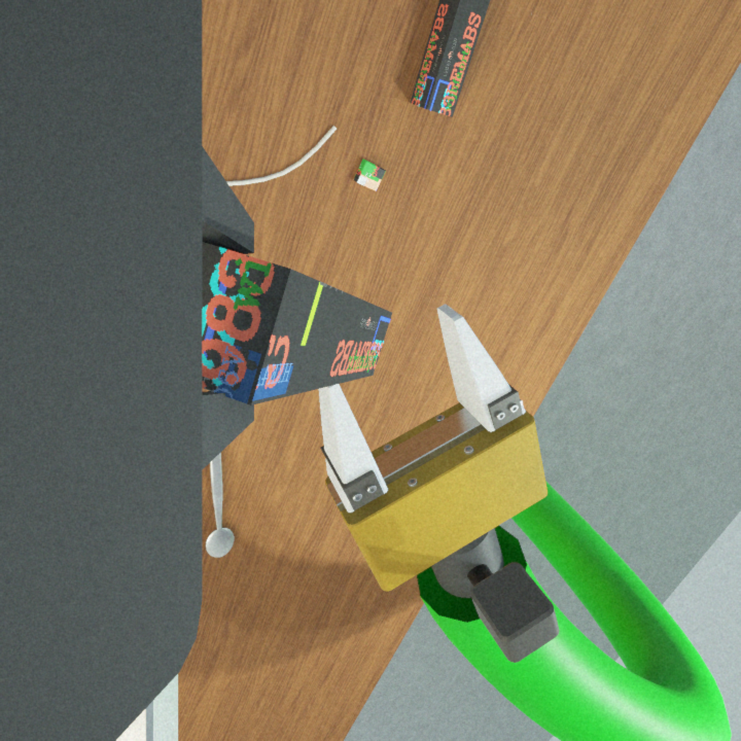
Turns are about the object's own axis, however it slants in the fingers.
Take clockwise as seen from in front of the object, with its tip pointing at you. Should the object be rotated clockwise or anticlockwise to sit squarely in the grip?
clockwise

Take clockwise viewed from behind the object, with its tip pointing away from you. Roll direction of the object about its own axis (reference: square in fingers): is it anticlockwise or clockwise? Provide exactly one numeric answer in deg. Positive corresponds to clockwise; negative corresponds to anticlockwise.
18

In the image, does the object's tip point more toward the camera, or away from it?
away
